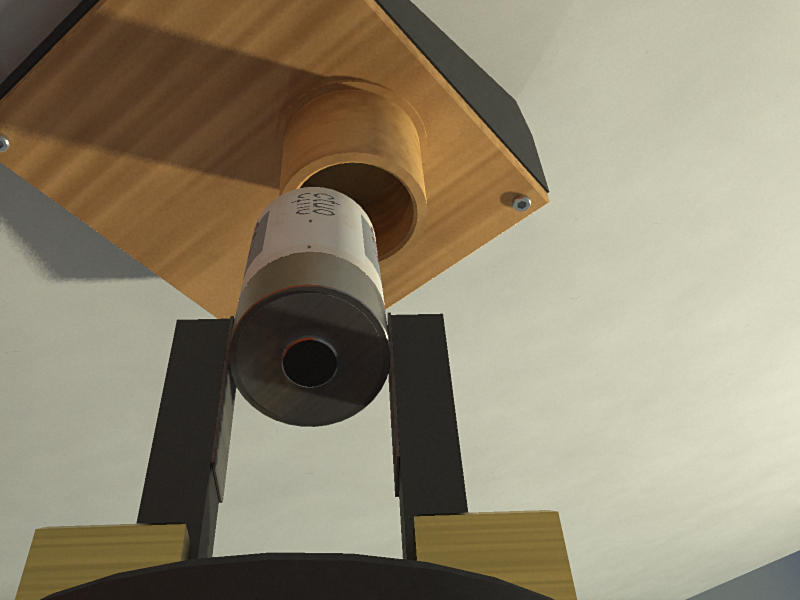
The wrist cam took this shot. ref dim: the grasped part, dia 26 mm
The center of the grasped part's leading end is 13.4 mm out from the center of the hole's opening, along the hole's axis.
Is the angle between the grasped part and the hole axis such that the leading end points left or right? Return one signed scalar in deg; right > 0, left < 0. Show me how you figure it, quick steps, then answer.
Leading end at (314, 245)
50 mm back along its center line: (310, 359)
If it were straight, that would be at (308, 429)
The difference has a component of 2.8 px right
At about 6.11 px/mm, that's 2.8 / 6.11 = 0.5 mm
Its rear end leans asin(0.5 / 50) = 1° that way, so its leading end points left
Answer: -1
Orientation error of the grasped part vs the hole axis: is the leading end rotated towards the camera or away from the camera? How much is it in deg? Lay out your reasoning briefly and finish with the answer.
If it were straight, the grasped part would be seen about 38° from end-on
It's seen about 21° from end-on
Its rear end leans 38 - 21 = 17° towards the camera, so its leading end points away from the camera
Answer: away, 17°
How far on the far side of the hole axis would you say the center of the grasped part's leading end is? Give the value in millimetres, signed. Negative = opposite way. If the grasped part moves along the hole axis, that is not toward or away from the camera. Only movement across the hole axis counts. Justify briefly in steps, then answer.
Leading end at (314, 245), hole at (353, 216)
Gap along the axis ≈ 13.4 mm
Pushed straight in, it lands at (315, 208)
Its miss has a component of 7.8 px towards the camera
Scale that way ≈ 3.64 px/mm
Offset = 7.8 / 3.64 = 2.1 mm
Answer: -2.1
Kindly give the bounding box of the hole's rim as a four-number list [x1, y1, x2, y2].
[292, 164, 414, 263]
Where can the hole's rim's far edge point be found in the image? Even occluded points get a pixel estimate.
(351, 263)
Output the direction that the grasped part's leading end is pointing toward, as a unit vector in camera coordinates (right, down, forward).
[-0.07, -0.42, 0.90]
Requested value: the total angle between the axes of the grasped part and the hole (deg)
17°
